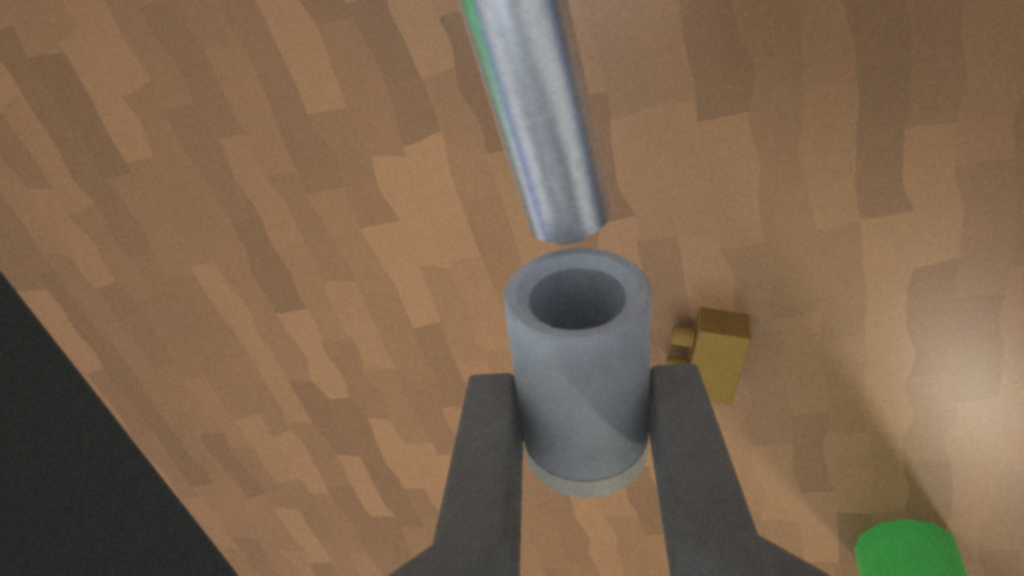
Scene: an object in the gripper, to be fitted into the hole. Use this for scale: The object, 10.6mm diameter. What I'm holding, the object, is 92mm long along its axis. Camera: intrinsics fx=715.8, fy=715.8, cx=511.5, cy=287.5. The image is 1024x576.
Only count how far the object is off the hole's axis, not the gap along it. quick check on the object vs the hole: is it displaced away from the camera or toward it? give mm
away from the camera, 10 mm
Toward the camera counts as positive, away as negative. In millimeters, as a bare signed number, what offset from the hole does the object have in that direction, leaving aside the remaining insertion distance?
-10
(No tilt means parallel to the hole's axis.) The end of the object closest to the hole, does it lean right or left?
It leans right.
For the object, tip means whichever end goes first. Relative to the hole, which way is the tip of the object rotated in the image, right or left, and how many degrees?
Right, 9.4 degrees
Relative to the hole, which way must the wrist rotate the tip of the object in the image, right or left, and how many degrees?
Left, 9.4 degrees
